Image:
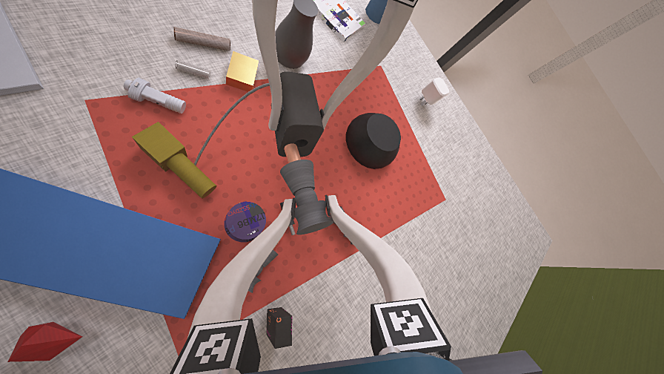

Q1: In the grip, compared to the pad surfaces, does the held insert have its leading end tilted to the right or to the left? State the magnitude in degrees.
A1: left, 12.4°
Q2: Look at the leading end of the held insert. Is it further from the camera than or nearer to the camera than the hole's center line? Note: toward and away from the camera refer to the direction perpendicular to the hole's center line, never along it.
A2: nearer
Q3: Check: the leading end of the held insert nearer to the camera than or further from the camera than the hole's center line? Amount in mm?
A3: nearer, 5.9 mm
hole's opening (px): (300,143)
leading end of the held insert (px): (290,146)
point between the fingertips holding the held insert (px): (310,199)
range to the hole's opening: 20.0 cm
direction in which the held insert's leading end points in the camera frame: [-0.31, -0.90, 0.31]
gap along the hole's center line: 5.2 mm
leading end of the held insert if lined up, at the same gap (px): (301,148)
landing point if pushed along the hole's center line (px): (289,141)
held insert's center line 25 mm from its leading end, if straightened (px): (295,176)
